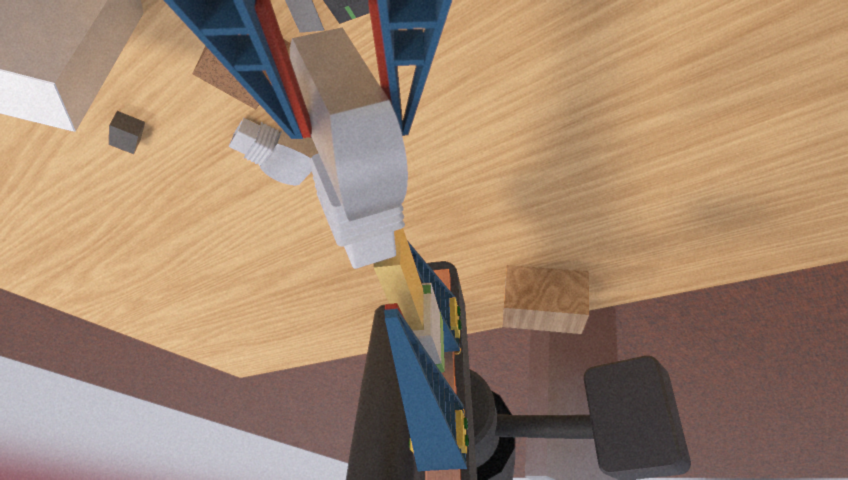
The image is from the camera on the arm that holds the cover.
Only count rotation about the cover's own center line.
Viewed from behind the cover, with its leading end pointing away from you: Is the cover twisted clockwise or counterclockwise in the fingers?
counterclockwise
